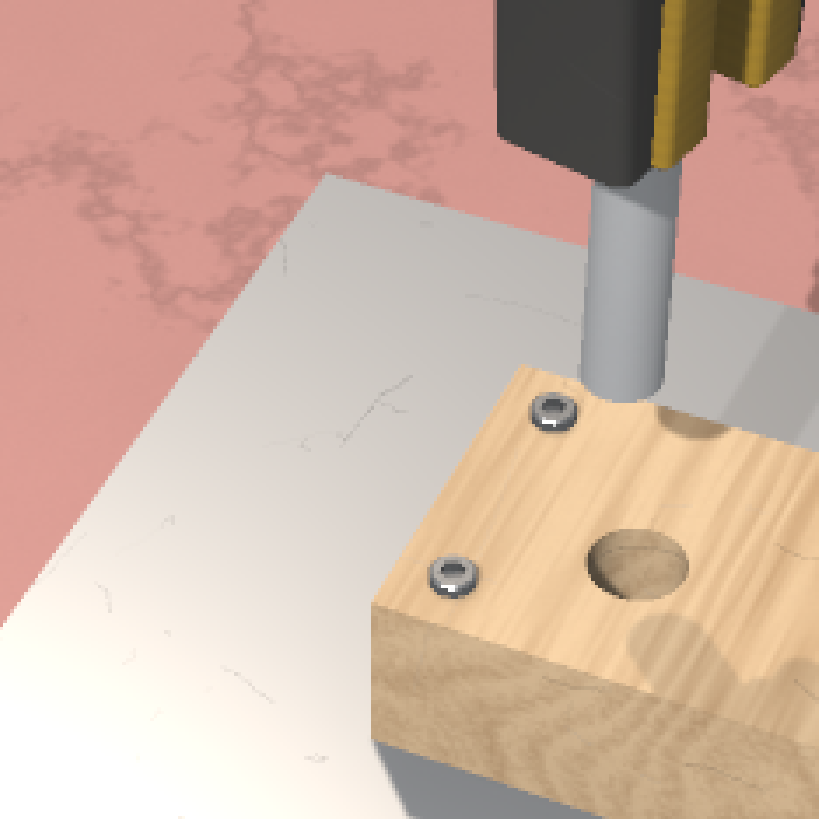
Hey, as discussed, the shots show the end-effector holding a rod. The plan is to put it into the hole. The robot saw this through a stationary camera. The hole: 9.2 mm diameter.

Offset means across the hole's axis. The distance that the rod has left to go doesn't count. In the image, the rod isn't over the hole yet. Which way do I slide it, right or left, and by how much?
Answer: Right, 2.3 mm
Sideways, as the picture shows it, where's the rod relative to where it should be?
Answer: Too far left
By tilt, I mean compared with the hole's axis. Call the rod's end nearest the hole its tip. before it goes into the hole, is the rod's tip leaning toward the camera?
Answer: yes
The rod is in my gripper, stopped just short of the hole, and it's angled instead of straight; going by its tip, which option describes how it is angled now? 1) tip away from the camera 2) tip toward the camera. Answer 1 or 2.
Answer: 2
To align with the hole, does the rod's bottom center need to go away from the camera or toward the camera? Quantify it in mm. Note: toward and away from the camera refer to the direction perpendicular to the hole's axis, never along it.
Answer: 1.4 mm toward
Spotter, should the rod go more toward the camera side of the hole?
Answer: Yes
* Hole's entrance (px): (637, 563)
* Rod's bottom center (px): (621, 375)
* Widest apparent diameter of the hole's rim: 103 px
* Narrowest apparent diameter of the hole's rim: 72 px
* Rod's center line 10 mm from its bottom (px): (628, 284)
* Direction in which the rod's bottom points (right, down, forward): [0.01, 0.77, 0.64]
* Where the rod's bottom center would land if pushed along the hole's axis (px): (612, 551)
